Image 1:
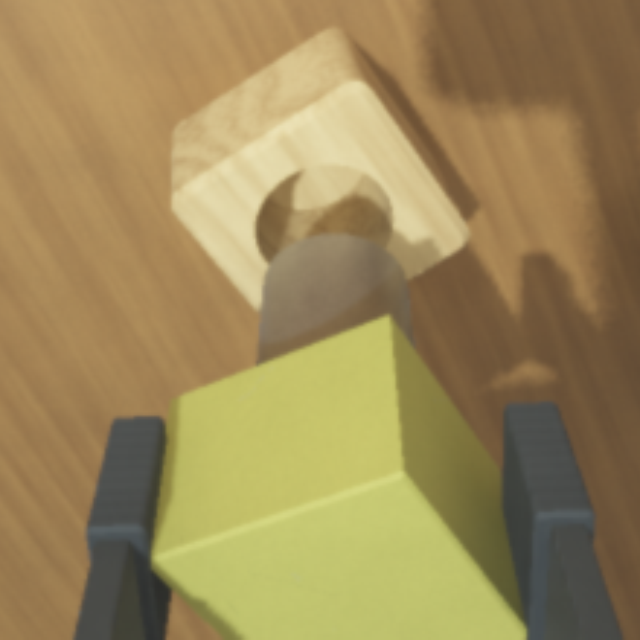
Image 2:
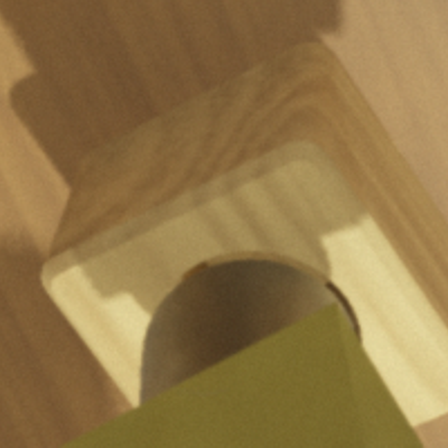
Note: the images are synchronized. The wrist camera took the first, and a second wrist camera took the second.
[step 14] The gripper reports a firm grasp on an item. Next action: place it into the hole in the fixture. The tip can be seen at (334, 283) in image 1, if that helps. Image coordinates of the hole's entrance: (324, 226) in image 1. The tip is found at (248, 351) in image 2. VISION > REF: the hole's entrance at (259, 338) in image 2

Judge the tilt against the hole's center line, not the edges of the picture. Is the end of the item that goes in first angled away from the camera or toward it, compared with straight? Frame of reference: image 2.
away

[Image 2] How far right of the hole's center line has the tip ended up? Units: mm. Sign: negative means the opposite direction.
-1.0

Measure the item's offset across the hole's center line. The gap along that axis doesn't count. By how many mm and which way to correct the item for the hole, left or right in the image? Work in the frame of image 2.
1.0 mm right

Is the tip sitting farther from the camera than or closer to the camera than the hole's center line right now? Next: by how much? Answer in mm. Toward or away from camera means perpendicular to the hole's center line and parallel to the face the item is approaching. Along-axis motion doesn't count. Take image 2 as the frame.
5.5 mm closer

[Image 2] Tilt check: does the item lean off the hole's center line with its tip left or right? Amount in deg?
7.3° left

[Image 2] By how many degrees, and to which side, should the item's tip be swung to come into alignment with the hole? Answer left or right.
7.3 degrees, right
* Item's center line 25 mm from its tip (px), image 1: (337, 410)
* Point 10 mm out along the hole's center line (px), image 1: (333, 260)
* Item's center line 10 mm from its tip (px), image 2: (253, 405)
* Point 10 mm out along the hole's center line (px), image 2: (251, 396)
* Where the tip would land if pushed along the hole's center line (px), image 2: (255, 300)
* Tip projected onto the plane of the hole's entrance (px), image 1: (327, 251)
